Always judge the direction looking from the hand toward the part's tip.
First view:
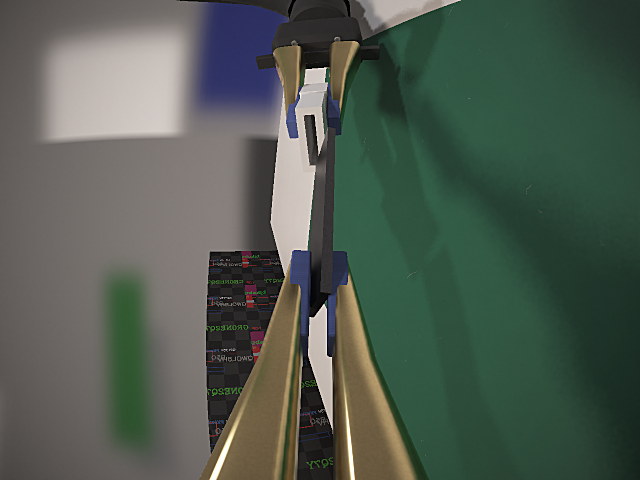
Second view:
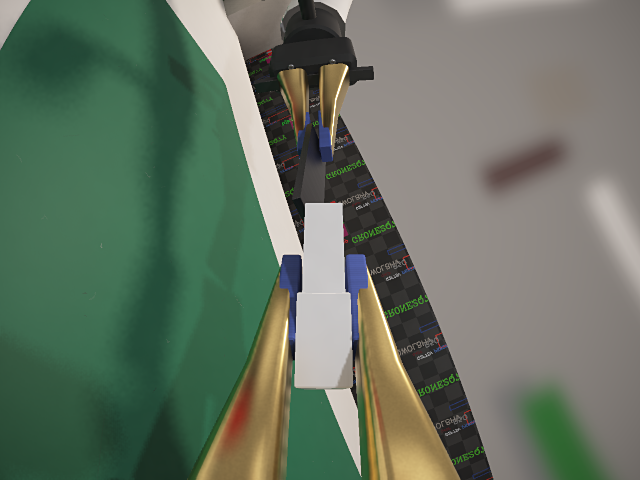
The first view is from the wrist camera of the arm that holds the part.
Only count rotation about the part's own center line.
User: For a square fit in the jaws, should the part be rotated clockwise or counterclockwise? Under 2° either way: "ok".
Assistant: counterclockwise
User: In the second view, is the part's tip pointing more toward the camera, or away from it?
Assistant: toward
